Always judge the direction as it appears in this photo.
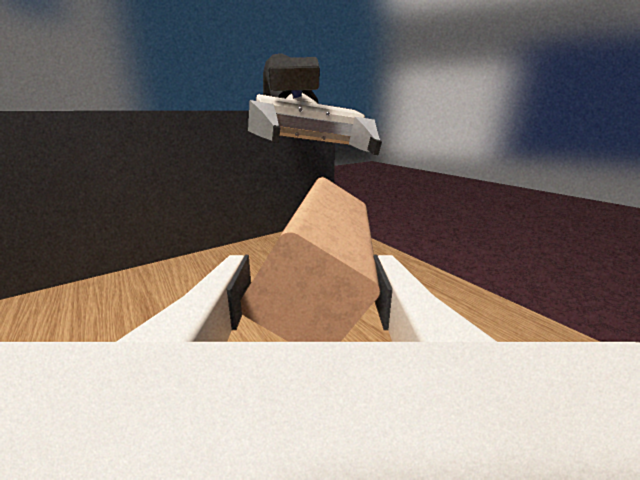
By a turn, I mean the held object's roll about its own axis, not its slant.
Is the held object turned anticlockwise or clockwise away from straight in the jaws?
clockwise

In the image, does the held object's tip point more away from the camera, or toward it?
away
